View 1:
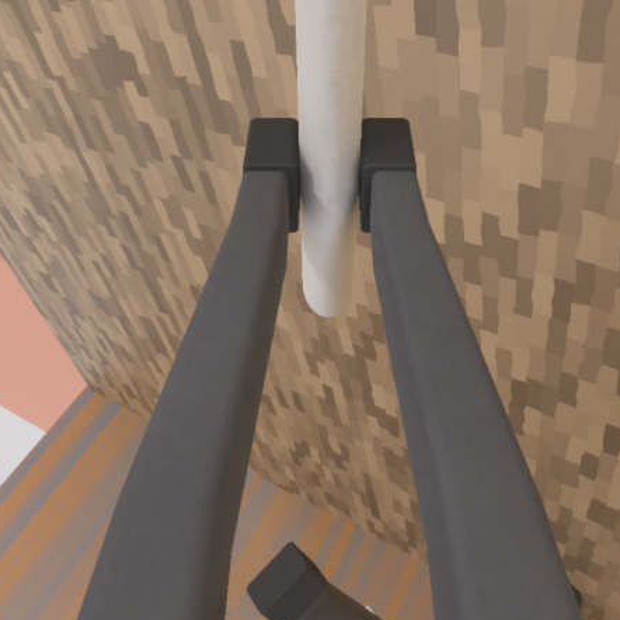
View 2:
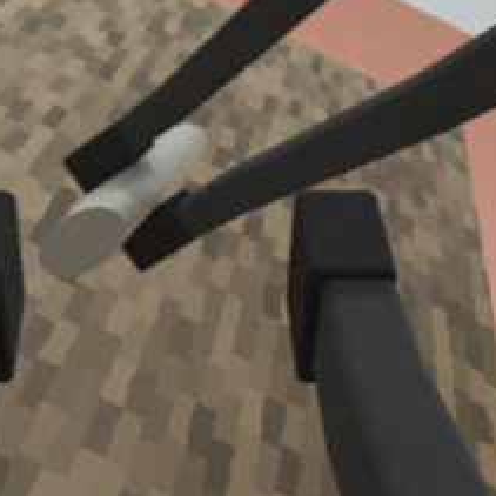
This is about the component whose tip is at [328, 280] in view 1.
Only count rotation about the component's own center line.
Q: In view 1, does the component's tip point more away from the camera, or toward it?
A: away
